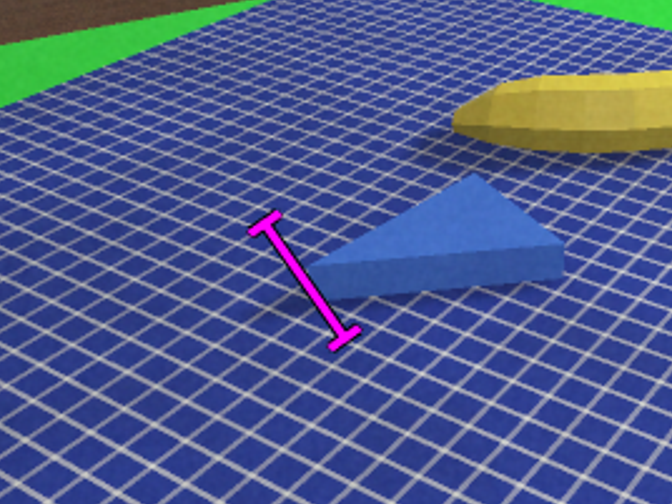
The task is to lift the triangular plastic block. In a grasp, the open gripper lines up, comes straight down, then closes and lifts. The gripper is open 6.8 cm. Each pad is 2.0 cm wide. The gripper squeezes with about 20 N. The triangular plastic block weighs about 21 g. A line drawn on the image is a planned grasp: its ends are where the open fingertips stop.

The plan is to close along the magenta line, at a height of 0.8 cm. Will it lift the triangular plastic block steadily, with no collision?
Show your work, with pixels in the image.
Open fingertips: (264, 223) and (344, 337)
Way in: clear.
The fingers overlap it by 0.5 cm from their tips.
Width at the pads: 0.5 cm
Once gripped, the pads press on it about 20° from head-on.
Weight: about 21 g
Center of mass: (451, 242), 4.3 cm horizontally from the middle of where it's gripped
The pads can hold that.
Answer: Yes
